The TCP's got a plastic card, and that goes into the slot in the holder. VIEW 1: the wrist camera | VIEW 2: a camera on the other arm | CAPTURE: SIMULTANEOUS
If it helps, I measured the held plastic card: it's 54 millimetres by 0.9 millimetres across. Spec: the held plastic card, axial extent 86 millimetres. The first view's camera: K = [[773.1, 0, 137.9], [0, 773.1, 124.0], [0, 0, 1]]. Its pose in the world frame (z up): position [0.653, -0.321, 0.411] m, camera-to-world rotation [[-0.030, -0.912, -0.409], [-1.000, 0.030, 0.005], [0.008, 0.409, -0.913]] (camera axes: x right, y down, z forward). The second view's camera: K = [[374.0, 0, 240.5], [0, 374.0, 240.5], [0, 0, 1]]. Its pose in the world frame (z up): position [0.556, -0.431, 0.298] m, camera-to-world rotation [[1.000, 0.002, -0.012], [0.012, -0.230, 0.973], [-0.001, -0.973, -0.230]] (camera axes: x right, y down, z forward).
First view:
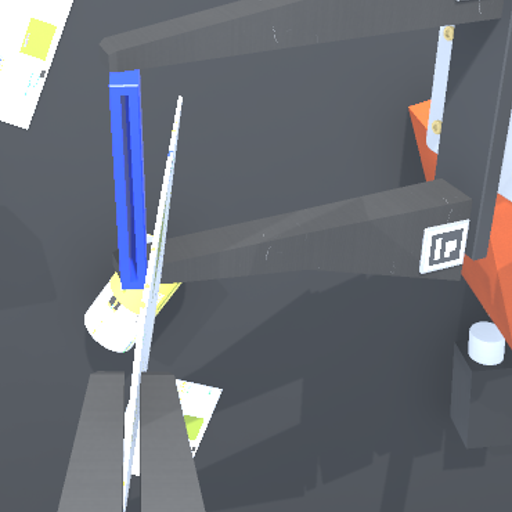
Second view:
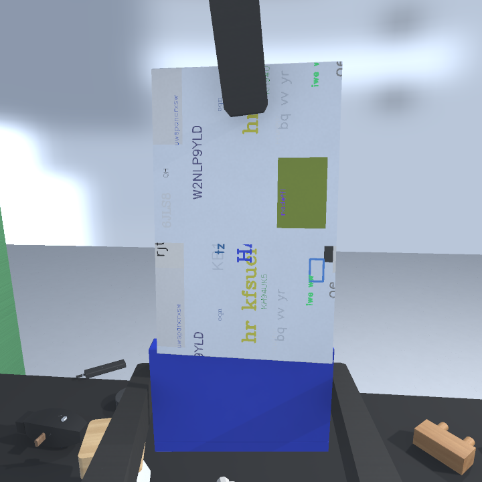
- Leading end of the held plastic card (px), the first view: (169,192)
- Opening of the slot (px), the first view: (129,194)
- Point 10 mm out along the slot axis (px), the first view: (129,214)
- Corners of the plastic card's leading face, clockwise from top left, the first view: (178,101), (182,101), (161,274), (157,274)
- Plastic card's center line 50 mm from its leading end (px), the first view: (149,314)
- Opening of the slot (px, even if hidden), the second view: (241,342)
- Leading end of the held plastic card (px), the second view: (242,358)
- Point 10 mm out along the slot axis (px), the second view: (241,315)
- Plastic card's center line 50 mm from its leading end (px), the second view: (243,194)
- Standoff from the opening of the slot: 0.4 mm
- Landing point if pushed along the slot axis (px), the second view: (242,359)
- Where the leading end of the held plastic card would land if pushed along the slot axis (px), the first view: (169,191)
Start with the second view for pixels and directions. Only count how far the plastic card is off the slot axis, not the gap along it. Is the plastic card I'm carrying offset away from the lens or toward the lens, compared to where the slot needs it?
It's offset toward the lens.
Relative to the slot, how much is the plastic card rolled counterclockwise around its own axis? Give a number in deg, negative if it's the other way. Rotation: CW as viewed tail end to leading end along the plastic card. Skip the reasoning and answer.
-7
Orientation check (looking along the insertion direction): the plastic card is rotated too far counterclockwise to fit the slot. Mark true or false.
False
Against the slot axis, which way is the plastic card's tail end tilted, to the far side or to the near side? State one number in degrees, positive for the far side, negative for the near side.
7
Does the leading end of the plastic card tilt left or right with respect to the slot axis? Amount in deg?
0 degrees
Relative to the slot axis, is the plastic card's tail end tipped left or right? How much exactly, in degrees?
0 degrees
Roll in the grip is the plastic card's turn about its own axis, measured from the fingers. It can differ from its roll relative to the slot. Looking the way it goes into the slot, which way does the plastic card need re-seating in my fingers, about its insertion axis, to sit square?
Counterclockwise
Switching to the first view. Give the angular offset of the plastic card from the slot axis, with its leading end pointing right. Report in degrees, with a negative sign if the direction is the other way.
7
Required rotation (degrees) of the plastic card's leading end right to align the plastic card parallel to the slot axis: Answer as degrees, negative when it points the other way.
-7
